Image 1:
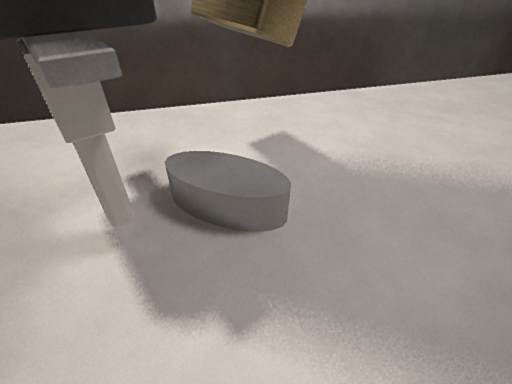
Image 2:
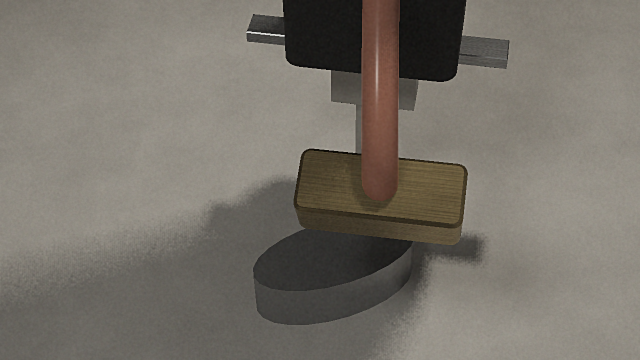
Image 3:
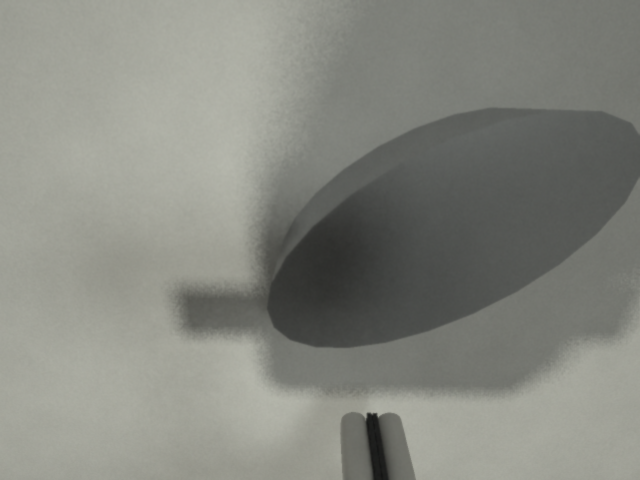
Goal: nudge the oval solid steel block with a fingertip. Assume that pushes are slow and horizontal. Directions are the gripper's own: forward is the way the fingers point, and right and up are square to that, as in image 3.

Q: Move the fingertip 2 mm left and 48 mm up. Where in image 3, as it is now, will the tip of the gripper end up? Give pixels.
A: (375, 282)

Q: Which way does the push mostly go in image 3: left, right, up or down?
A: up

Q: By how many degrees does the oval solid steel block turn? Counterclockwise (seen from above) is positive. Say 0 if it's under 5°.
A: -17

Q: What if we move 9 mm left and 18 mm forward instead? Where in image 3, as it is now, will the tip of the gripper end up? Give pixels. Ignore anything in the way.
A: (336, 379)

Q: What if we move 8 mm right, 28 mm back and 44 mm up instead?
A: (461, 387)
